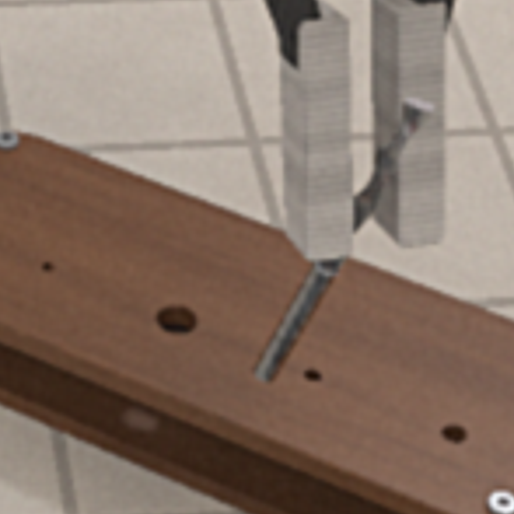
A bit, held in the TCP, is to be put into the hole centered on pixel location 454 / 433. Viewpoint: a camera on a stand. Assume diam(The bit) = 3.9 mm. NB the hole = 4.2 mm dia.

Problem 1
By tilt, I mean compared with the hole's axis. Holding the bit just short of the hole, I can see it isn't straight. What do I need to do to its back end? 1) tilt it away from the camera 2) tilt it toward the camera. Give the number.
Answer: 1

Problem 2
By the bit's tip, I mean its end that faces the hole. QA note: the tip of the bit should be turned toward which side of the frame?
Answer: Right

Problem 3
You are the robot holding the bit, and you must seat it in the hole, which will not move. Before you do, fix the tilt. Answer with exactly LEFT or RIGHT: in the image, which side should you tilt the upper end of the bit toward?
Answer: LEFT

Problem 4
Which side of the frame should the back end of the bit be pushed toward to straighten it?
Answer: Left

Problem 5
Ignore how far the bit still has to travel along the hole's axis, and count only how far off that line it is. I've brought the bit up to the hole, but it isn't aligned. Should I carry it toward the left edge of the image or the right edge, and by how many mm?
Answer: The right edge, 31.0 mm

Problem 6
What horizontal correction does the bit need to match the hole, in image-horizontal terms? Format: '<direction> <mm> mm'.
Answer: right 31.0 mm

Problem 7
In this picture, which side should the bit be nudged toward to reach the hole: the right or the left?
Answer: It should be nudged toward the right.
